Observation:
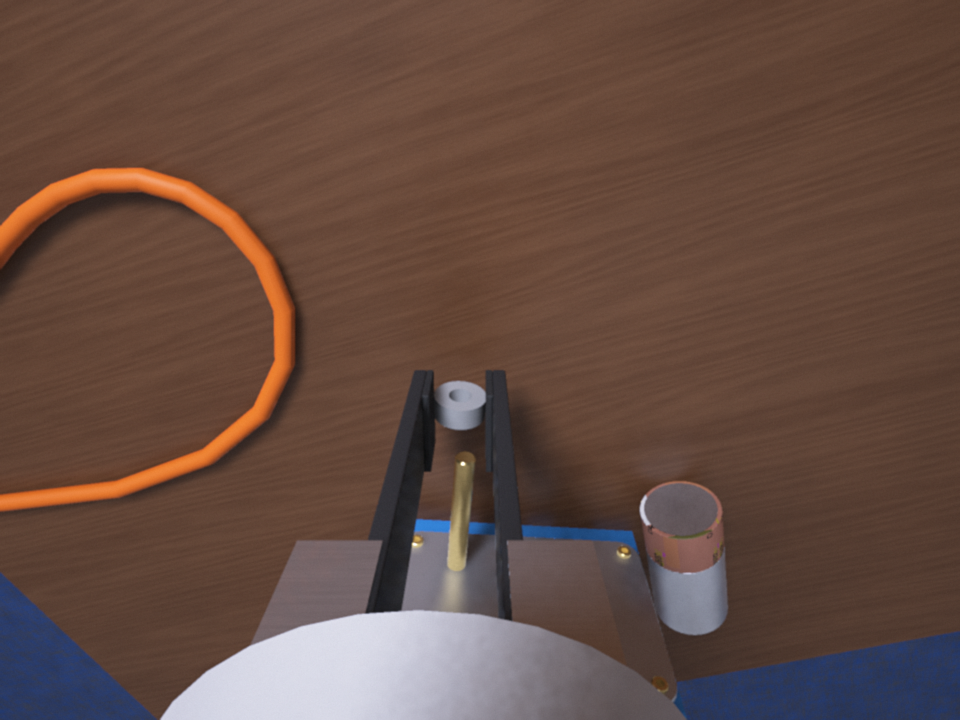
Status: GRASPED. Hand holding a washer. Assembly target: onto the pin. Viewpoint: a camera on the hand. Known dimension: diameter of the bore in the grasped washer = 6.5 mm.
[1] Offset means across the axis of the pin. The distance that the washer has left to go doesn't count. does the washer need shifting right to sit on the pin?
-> yes
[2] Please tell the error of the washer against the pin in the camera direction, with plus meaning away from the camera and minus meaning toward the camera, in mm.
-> +2.5 mm
